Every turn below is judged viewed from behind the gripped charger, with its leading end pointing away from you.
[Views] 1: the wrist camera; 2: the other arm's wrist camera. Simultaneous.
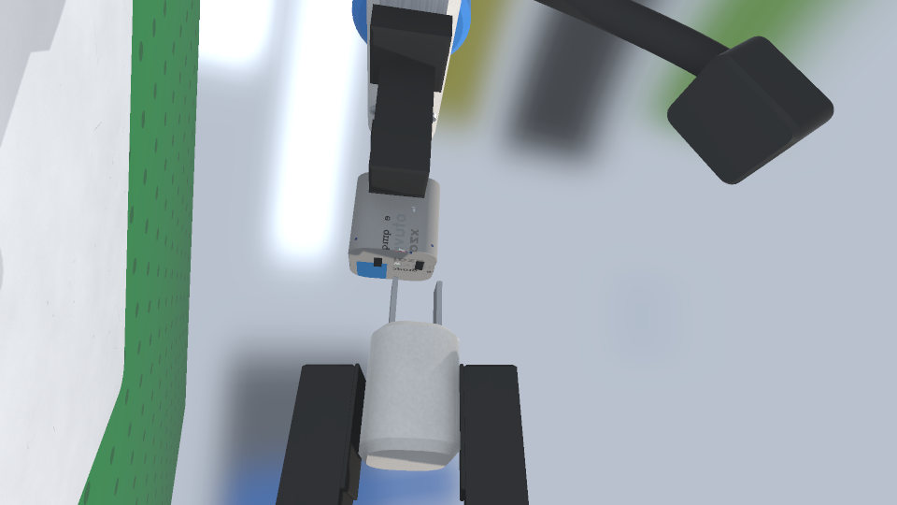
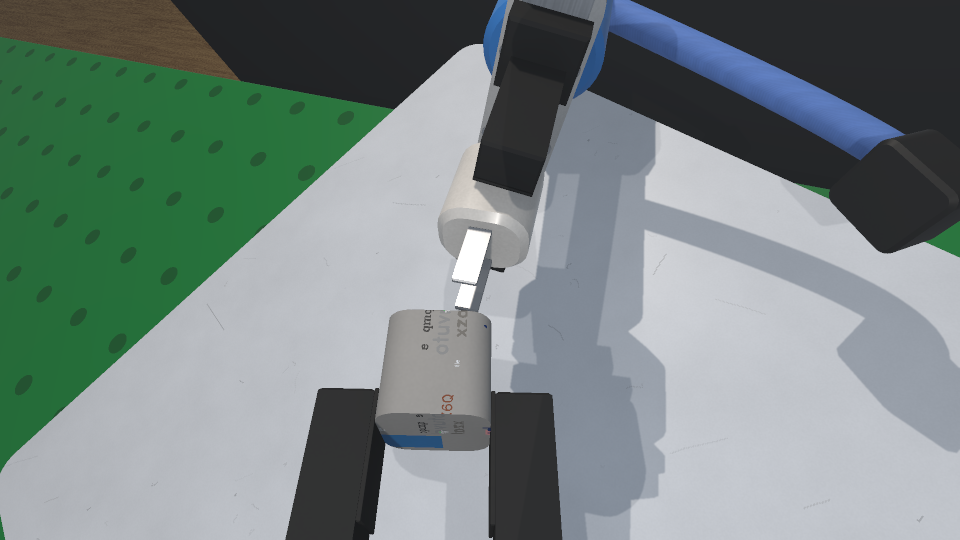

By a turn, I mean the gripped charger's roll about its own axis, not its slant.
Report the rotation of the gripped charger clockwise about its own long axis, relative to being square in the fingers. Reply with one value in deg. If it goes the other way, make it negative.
11
